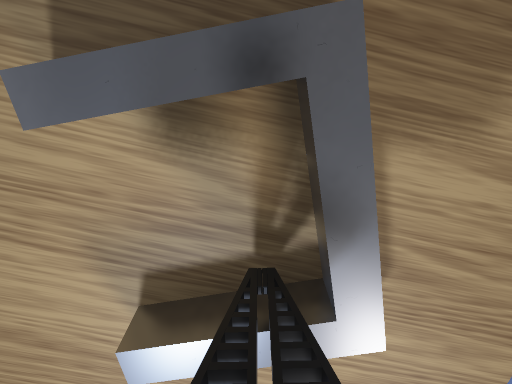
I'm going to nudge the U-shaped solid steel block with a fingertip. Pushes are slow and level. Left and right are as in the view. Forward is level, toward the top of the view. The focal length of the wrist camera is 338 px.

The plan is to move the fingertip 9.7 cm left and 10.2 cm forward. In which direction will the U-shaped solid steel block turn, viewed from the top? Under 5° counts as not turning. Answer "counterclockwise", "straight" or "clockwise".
clockwise

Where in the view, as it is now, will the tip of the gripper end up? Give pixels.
[19, 50]

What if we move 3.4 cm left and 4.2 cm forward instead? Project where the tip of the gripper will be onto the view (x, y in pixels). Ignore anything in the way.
[188, 192]
